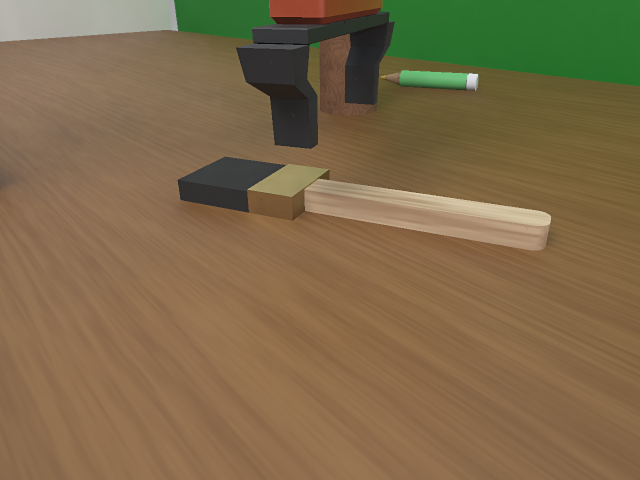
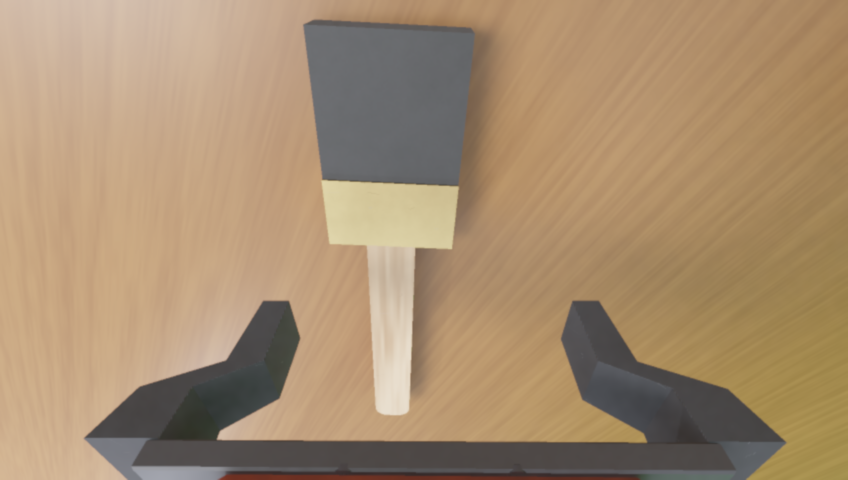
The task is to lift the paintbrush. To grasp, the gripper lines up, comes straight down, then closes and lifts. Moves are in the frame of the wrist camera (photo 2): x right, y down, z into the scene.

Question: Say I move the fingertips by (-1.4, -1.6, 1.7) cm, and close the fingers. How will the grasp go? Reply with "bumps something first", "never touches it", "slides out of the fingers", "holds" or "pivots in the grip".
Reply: never touches it
